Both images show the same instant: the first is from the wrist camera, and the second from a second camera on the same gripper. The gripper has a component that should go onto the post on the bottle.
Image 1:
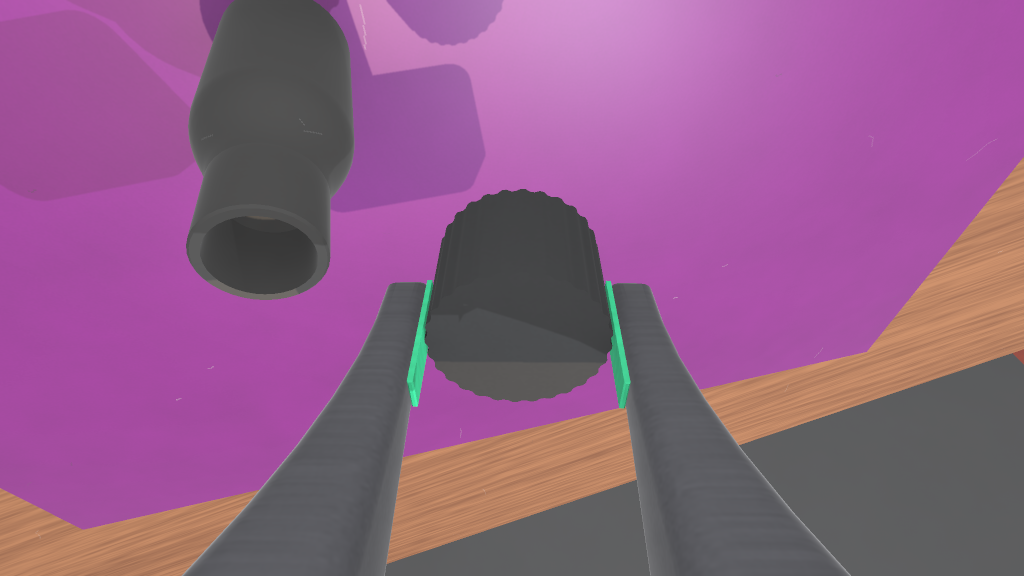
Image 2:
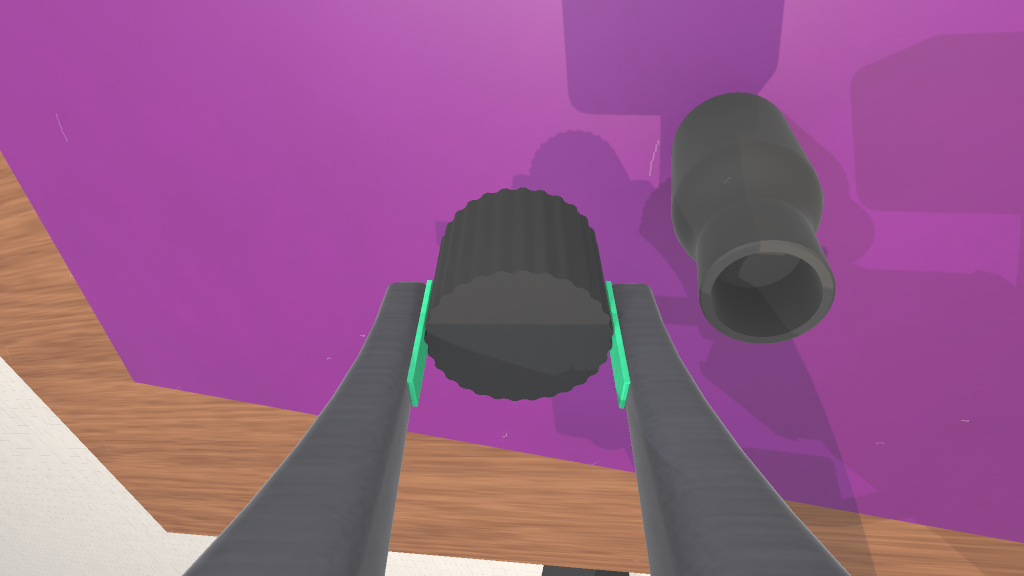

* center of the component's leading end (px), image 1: (518, 257)
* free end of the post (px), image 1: (261, 257)
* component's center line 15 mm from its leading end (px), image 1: (518, 314)
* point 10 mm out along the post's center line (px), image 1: (255, 301)
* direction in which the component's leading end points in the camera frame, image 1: [0.01, -0.66, 0.75]
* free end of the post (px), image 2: (764, 296)
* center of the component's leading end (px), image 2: (519, 256)
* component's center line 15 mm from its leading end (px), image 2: (518, 313)
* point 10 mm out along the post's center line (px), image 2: (773, 330)
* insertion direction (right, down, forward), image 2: [0.24, -0.54, 0.80]
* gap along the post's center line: 5 mm
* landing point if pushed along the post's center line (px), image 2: (525, 243)
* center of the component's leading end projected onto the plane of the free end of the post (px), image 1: (512, 239)
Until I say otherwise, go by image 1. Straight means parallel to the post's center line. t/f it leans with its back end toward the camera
true
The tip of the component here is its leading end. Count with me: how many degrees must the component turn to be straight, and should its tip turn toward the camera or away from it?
6 degrees, toward the camera.
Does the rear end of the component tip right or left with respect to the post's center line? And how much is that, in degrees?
14° left
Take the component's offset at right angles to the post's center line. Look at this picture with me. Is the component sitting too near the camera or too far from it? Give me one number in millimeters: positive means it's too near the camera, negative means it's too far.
-1 mm
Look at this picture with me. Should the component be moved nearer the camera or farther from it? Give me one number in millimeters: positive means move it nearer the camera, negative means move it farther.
+1 mm
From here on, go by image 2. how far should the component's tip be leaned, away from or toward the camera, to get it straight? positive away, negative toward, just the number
+8°
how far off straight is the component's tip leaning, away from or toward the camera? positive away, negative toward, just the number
-8°
